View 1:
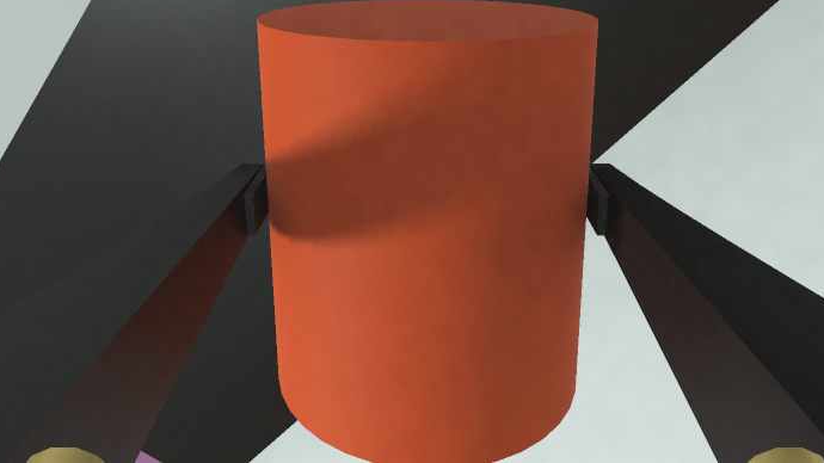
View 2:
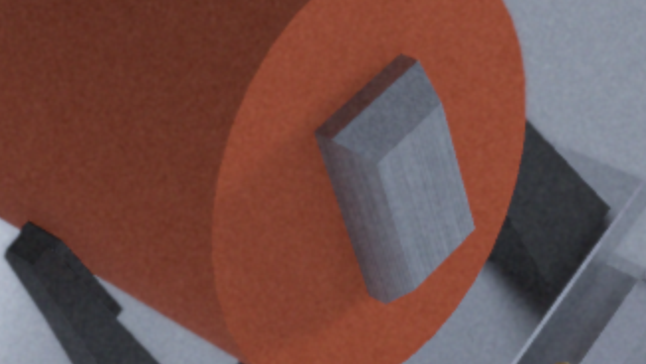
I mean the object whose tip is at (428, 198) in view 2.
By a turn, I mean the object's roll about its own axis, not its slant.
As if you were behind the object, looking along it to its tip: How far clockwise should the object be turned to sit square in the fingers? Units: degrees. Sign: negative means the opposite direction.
12

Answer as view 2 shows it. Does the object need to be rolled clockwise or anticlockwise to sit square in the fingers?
Anticlockwise
